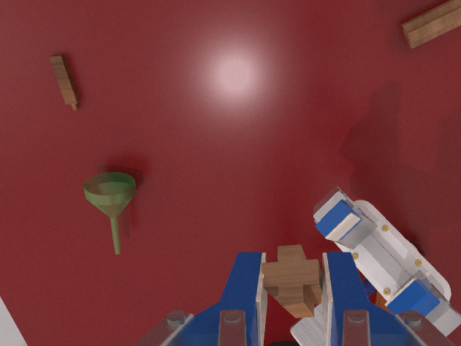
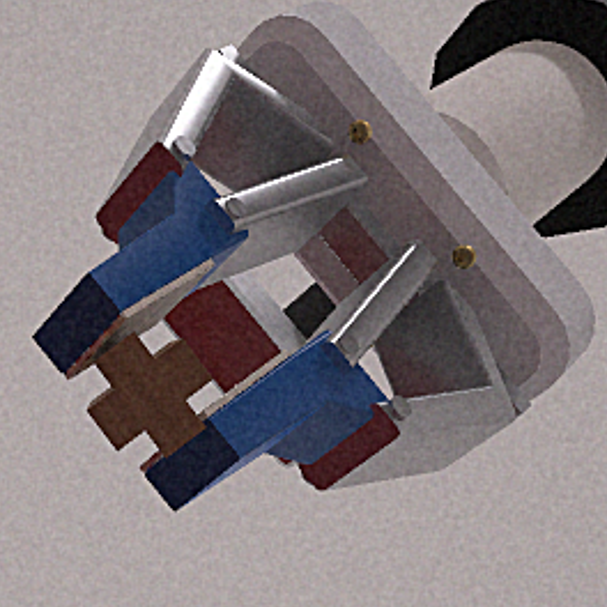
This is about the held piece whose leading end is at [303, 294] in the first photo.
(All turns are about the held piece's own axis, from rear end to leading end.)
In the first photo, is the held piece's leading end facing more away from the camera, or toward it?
away
